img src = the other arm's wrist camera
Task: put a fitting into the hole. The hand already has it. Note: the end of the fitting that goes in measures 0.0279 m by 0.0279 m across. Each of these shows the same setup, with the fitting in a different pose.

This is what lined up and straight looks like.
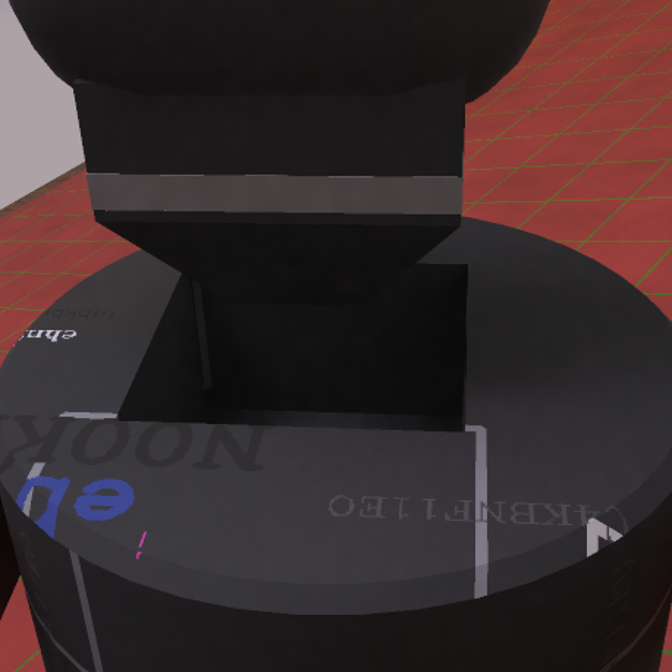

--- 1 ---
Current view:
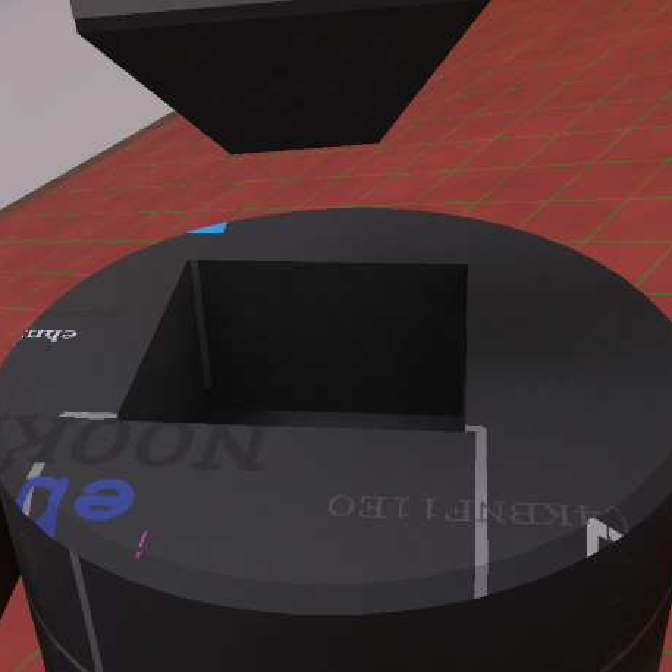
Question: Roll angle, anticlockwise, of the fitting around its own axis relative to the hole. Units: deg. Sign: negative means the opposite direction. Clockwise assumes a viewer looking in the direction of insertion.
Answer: 4.8
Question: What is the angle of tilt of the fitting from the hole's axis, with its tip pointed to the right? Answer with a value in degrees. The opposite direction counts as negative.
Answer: 2.6
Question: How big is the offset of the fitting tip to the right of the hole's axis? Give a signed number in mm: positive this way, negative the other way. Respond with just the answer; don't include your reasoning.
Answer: 0.9
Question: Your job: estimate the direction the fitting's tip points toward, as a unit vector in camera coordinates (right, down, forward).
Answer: [0.09, 0.87, 0.49]

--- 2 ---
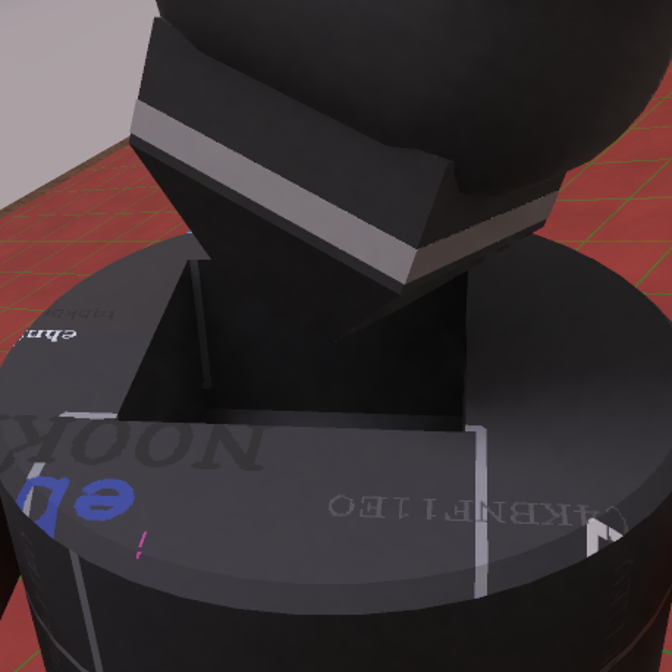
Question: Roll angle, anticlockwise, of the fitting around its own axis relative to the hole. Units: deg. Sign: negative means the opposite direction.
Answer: -28.1
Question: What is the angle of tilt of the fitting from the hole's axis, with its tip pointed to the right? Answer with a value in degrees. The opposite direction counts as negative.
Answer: -18.3
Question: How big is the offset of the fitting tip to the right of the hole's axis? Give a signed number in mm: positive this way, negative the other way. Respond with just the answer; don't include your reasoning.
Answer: 0.6
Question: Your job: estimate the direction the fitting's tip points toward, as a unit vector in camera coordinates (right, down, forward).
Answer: [-0.28, 0.82, 0.51]

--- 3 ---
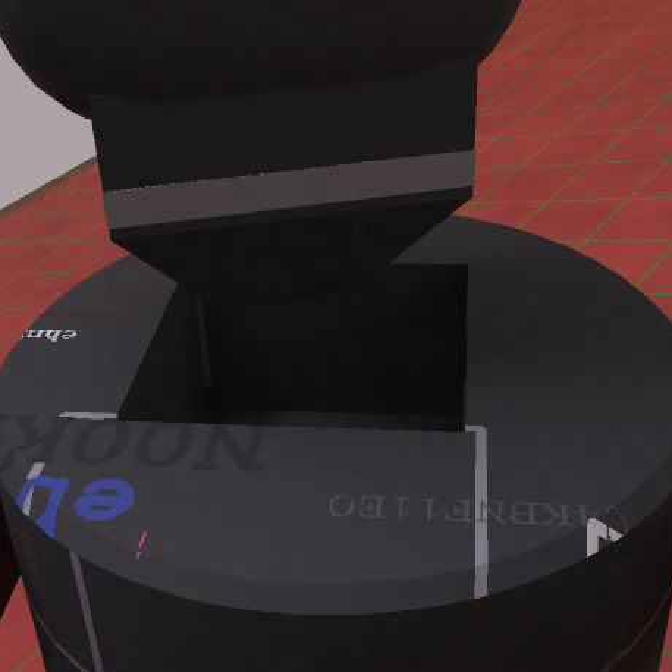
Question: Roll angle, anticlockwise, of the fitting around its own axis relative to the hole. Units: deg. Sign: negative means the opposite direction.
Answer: 17.6
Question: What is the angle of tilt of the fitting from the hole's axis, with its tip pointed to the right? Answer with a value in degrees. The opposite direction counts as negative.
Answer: 0.0
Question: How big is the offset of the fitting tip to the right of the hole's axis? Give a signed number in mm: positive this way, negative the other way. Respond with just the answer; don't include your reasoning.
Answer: -2.6
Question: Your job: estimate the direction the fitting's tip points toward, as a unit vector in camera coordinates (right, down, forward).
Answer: [0.04, 0.82, 0.56]
